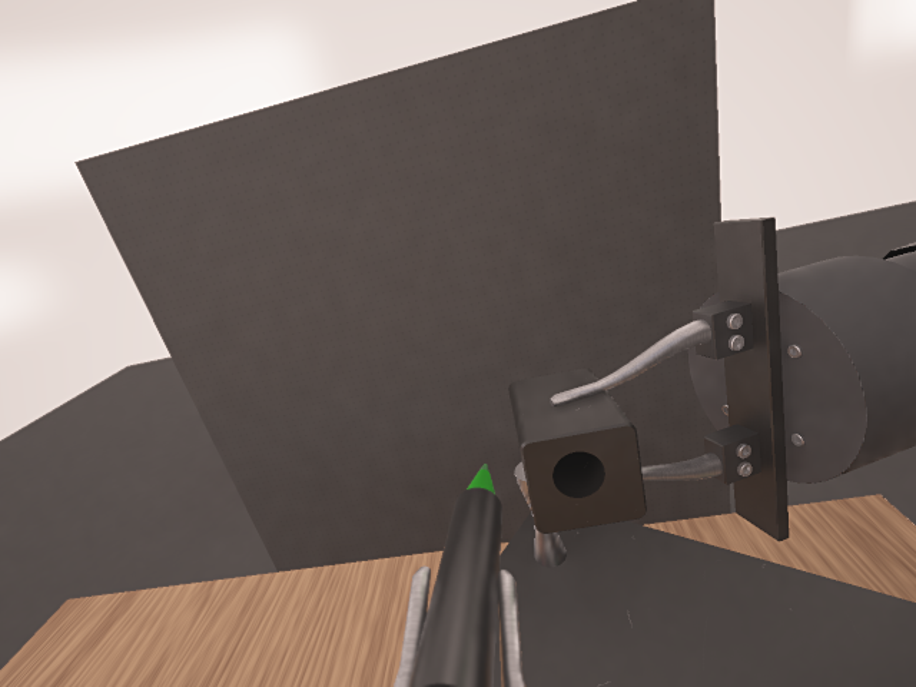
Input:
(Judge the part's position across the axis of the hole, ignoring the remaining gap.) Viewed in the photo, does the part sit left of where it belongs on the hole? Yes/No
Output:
Yes
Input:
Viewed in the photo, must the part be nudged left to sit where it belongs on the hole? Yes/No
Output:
No
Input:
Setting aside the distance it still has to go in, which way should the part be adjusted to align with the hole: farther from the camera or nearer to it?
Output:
Farther
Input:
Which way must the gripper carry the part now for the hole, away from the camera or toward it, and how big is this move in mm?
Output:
Away from the camera, 10 mm.
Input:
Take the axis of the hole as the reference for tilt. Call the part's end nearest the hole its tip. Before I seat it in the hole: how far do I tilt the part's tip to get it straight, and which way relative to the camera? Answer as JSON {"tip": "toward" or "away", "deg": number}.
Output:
{"tip": "toward", "deg": 6}
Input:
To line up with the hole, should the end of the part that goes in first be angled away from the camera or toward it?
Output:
toward
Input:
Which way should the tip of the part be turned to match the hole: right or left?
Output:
Left
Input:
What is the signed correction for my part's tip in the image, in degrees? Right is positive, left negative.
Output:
-4°
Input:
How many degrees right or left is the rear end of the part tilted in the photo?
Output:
4° left.
